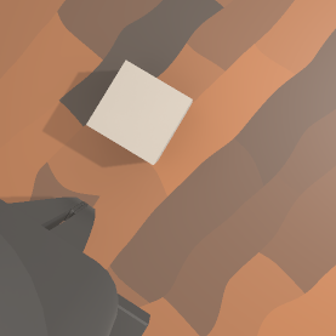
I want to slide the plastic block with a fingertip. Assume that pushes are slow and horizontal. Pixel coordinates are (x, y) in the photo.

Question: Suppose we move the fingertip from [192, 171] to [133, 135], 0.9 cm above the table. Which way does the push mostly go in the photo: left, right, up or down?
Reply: left

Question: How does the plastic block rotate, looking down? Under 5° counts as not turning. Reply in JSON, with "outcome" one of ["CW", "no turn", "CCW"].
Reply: {"outcome": "CW"}
